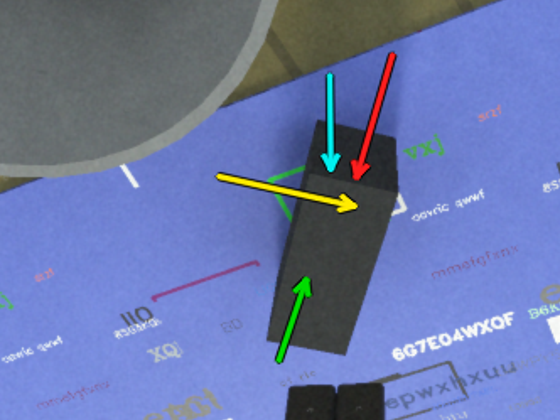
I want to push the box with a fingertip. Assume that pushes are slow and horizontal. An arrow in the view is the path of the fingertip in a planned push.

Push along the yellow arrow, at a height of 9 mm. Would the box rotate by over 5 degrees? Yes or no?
Yes
